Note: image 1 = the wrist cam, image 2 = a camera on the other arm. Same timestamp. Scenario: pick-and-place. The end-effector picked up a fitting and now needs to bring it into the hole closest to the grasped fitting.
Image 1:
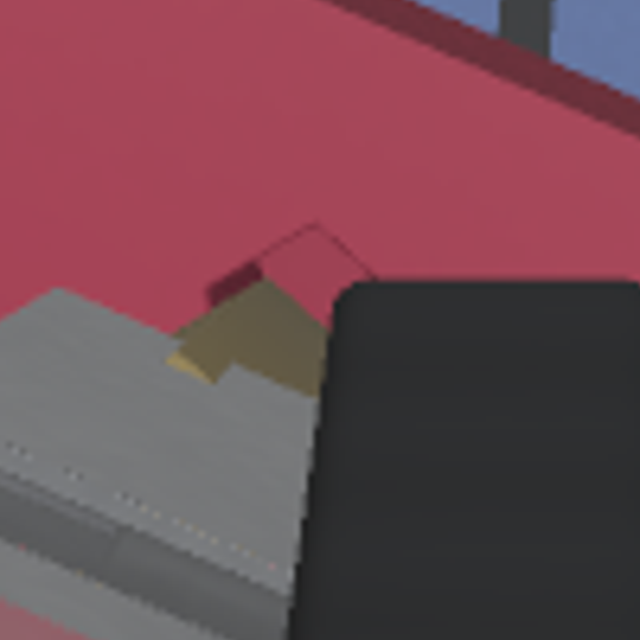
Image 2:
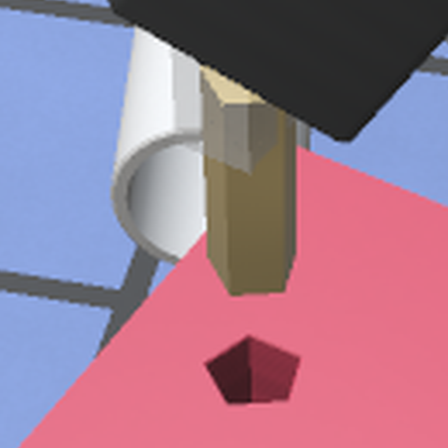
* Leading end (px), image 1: (258, 383)
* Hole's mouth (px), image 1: (303, 333)
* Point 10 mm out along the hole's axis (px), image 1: (262, 380)
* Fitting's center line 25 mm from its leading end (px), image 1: (74, 593)
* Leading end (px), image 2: (253, 268)
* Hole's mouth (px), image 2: (254, 371)
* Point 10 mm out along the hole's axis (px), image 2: (251, 261)
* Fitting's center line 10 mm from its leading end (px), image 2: (251, 146)
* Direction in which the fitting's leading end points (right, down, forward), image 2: [-0.01, 0.57, 0.82]
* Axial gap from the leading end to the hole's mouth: 9.6 mm
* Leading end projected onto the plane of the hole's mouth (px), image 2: (256, 373)
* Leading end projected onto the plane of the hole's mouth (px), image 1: (297, 337)
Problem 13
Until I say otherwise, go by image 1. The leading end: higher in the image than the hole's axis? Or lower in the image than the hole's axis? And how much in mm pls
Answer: Lower, 0.1 mm
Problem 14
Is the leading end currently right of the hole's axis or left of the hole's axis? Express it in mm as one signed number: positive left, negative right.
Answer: 0.2
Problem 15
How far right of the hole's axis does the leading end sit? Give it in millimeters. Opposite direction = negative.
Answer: -0.2
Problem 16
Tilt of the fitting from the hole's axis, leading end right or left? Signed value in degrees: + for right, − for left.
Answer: 0
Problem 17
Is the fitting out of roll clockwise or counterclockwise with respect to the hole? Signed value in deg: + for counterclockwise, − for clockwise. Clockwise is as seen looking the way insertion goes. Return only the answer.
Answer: 0
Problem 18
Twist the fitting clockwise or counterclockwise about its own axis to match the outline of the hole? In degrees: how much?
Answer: 0°
